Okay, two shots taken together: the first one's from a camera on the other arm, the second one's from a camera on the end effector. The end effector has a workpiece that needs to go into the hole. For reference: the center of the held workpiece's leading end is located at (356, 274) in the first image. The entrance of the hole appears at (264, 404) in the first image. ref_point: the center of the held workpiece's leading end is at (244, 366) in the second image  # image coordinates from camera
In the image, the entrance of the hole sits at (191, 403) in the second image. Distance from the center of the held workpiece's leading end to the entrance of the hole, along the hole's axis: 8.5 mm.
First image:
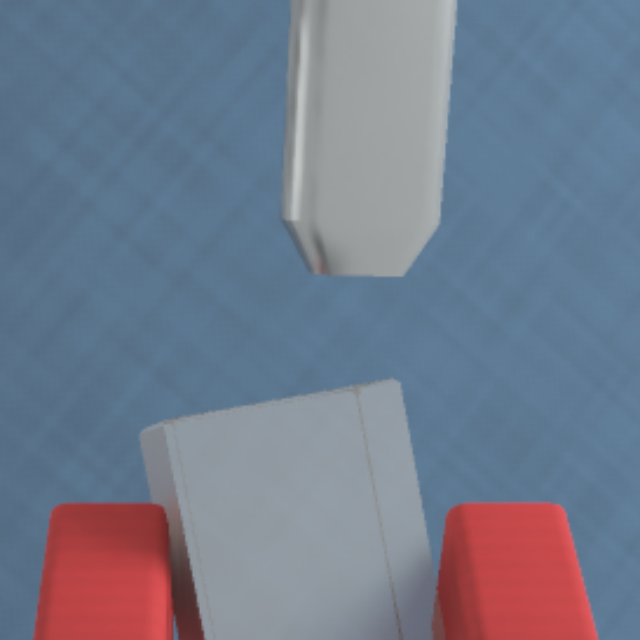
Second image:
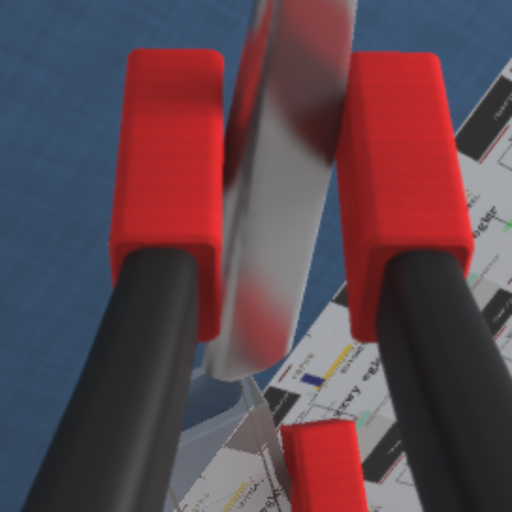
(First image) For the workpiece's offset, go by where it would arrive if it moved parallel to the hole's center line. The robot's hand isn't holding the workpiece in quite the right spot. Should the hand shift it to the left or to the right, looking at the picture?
It should shift it to the left.

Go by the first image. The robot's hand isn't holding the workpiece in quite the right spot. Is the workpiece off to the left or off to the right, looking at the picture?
It's off to the right.

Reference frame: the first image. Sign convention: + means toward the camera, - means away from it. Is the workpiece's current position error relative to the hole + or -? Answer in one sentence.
The error is +.

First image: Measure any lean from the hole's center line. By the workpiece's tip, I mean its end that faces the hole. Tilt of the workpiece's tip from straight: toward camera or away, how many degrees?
Away, 11.4°

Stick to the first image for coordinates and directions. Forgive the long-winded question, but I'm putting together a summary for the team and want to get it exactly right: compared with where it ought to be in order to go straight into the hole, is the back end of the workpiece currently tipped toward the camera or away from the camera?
Toward

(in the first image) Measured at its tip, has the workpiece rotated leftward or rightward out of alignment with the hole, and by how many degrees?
Leftward, 13.6°

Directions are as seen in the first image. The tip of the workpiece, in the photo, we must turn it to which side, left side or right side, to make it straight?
right

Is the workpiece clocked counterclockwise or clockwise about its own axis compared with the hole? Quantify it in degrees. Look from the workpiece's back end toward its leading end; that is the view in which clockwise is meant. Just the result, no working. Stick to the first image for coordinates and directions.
Clockwise, 1.0°

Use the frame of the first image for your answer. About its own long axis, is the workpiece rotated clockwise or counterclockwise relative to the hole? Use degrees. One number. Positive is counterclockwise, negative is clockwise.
-1.0

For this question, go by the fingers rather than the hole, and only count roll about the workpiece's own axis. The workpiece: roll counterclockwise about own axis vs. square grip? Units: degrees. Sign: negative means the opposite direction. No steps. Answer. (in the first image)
22.8
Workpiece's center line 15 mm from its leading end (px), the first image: (369, 70)
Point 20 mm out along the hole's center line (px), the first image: (218, 155)
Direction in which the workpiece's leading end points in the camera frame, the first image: [-0.04, 0.96, 0.29]
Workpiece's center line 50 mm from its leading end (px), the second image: (282, 136)
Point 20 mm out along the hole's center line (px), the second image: (158, 314)
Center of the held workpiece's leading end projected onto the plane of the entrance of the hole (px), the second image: (255, 403)
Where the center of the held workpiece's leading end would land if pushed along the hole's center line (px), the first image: (376, 381)
